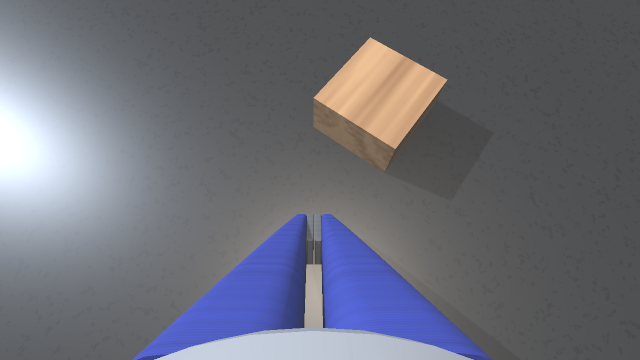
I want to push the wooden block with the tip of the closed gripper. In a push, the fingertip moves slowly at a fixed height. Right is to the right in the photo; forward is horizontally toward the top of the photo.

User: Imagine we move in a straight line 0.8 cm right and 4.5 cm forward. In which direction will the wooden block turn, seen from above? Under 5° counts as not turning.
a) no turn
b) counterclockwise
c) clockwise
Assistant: c

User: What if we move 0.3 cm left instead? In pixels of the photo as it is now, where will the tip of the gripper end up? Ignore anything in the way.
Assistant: [305, 225]
